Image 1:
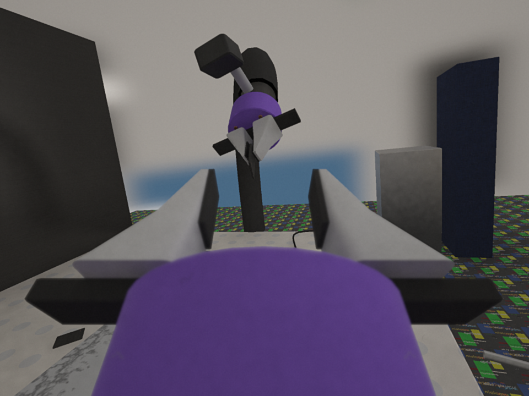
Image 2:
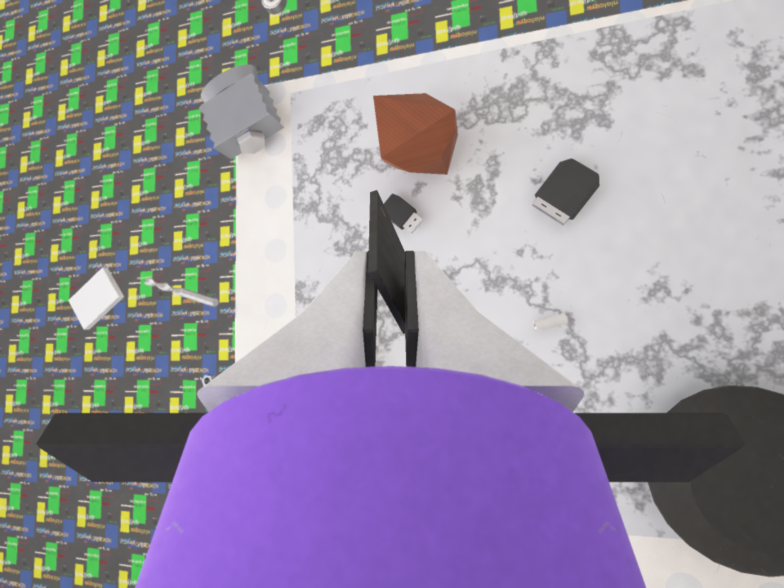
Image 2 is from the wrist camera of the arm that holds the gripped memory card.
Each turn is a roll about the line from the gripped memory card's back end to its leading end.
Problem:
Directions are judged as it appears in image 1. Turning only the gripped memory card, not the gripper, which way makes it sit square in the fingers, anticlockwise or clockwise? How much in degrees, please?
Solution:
20° anticlockwise
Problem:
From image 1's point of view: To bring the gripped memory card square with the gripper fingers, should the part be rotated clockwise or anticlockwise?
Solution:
Anticlockwise
